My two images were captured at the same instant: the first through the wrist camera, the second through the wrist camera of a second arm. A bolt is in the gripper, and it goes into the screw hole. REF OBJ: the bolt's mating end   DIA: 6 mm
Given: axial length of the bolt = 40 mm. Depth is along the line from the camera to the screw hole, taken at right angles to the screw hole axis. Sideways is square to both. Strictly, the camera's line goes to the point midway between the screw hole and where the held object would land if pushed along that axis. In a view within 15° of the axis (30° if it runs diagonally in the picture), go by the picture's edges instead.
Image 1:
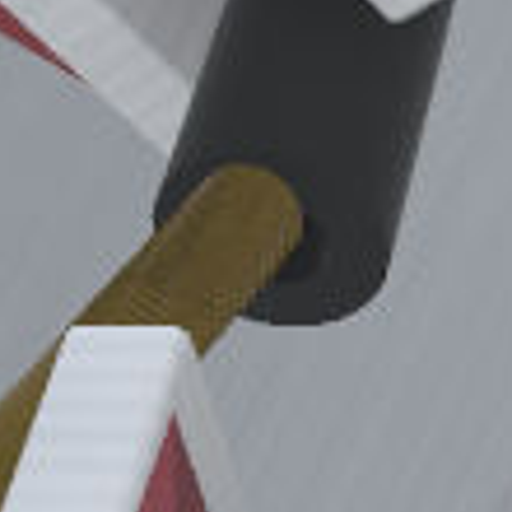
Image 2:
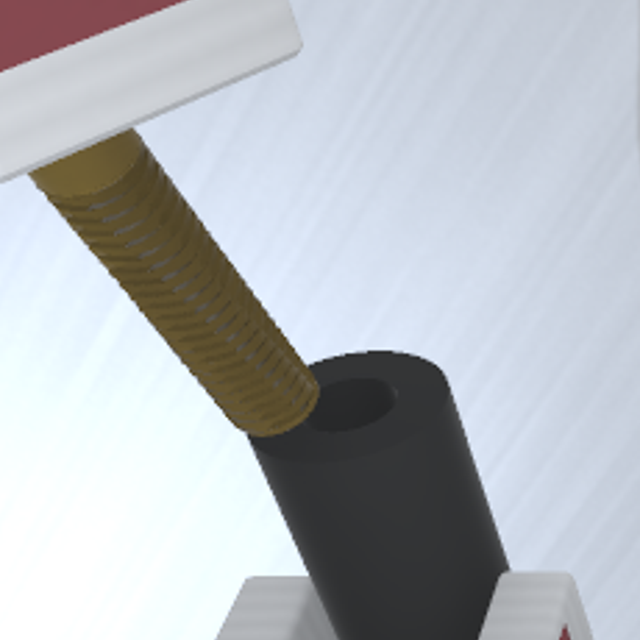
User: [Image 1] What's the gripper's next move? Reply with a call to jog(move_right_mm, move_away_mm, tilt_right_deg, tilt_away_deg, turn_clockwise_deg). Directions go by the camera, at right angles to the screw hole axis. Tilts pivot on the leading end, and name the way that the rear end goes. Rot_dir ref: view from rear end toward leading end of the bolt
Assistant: jog(1.5, 4.3, 12, 12, 0)
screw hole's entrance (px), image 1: [272, 241]
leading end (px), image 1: [252, 211]
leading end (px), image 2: [275, 402]
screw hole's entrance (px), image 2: [348, 404]
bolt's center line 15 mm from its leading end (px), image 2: [147, 236]
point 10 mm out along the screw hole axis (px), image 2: [297, 273]
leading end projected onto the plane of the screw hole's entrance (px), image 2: [289, 435]
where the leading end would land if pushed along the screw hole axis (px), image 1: [261, 180]
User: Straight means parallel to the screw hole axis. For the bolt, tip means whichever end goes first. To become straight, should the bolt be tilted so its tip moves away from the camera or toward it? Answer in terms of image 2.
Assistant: It should be tilted so its tip moves toward the camera.
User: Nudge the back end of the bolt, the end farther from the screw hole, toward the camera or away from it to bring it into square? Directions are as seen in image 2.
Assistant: Away from it
